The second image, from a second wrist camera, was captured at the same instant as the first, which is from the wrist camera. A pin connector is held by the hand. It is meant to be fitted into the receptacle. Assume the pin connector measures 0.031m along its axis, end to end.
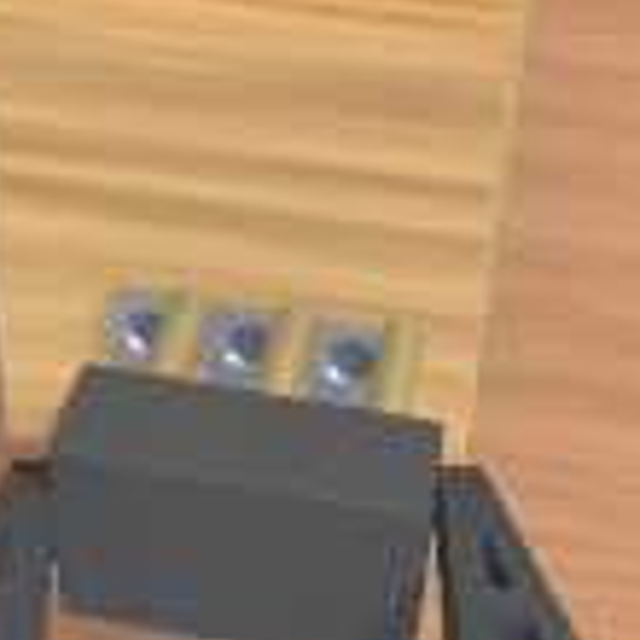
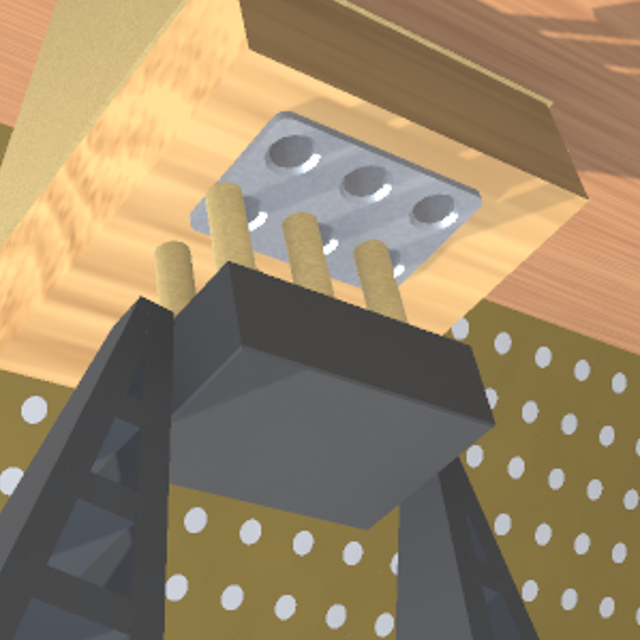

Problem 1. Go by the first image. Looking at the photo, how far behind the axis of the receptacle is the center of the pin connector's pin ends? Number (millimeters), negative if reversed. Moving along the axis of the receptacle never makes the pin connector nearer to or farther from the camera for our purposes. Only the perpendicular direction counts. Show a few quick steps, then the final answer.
The first image: leading end at [294, 358], receptacle at [249, 385]
The second image: leading end at [273, 252], receptacle at [339, 213]
Let g be the gap along the axis, d the offset away from the first image's camera, and s the offset to the right in the first image
s ≈ 4.0 mm
In the first image it looks -4.5 mm out along the axis: 0.72 g + 0.7 d - 0.01 s = -4.5
In the second image it looks 2.8 mm out along the axis: 0.75 g - 0.35 d - 0.57 s = 2.8
Solving: g = 2.6 mm, d = -9.0 mm
So: -9.0
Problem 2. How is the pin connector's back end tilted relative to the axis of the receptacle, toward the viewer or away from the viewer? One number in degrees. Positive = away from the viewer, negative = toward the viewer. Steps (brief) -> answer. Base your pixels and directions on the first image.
Leading end at [294, 358]
30 mm back along its center line: [234, 563]
If it were straight, that would be at [234, 563]
The difference has a component of 0.0 px toward the viewer
At about 6.45 px/mm, that's 0.0 / 6.45 = 0.0 mm
Its back end leans asin(0.0 / 30) = 0° that way
So: 0
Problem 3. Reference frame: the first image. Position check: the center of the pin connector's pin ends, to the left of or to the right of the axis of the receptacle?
Right
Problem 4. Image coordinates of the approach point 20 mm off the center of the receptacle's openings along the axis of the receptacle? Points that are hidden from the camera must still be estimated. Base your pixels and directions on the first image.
[209, 511]
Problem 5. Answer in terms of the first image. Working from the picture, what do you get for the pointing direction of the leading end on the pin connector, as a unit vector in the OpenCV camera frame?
[0.20, -0.58, 0.79]
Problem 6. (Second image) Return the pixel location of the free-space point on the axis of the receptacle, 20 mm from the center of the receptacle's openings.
[369, 332]
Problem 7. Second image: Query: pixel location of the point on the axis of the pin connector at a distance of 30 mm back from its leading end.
[310, 445]
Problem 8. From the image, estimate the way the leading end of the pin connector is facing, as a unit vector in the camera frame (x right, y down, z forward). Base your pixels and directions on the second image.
[-0.18, -0.68, 0.71]
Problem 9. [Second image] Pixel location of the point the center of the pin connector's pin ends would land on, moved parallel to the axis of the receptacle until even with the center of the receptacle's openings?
[270, 237]
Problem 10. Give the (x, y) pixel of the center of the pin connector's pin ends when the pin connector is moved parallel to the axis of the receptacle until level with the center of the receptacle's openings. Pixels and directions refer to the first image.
[298, 342]
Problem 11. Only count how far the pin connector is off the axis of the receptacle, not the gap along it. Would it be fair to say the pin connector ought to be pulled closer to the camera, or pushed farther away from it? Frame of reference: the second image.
pulled
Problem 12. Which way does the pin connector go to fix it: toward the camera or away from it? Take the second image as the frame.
Toward the camera, 1.7 mm.
